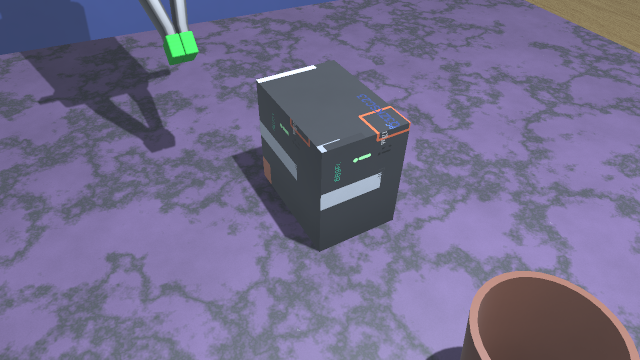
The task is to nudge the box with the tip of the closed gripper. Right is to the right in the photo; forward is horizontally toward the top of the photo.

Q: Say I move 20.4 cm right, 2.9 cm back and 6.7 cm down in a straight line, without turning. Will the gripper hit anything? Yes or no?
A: Yes
